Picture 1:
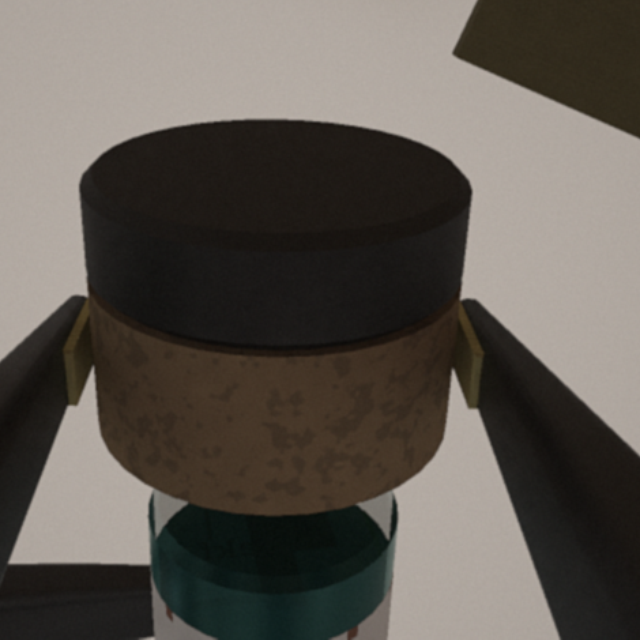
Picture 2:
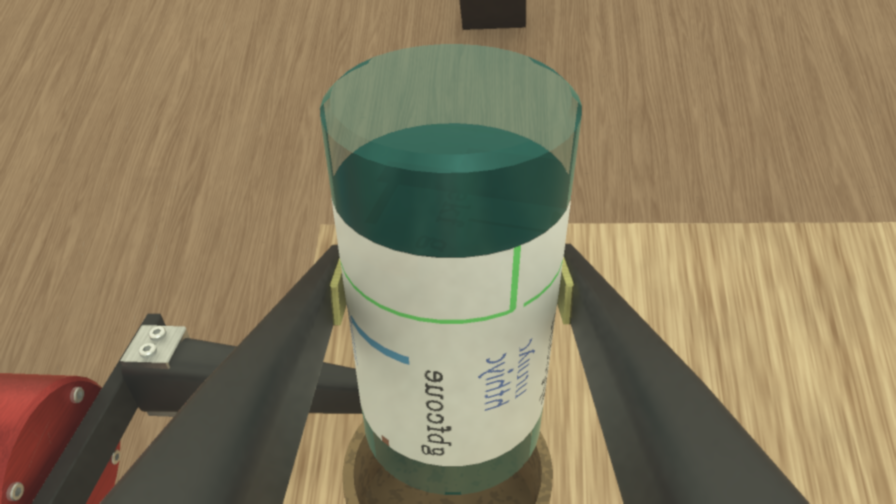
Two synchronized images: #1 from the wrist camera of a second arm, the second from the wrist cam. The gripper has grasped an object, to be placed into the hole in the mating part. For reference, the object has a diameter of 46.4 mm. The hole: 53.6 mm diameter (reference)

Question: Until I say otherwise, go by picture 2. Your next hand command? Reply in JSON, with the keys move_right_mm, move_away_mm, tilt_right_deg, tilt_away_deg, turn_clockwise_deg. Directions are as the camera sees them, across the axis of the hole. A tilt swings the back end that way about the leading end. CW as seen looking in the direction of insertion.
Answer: {"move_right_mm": -1.5, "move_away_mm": -0.3, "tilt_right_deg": 0, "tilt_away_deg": 0, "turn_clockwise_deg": 0}
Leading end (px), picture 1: [273, 495]
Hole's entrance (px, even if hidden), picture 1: [272, 404]
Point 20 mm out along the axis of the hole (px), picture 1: [271, 497]
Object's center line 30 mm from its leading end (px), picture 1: [271, 616]
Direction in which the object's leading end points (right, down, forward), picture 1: [0.02, -0.90, -0.43]
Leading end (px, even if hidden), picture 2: [452, 419]
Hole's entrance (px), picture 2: [447, 464]
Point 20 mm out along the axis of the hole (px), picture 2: [446, 422]
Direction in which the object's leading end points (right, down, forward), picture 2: [0.01, 0.77, 0.64]
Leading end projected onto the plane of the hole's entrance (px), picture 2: [452, 463]
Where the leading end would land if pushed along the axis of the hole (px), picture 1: [275, 399]
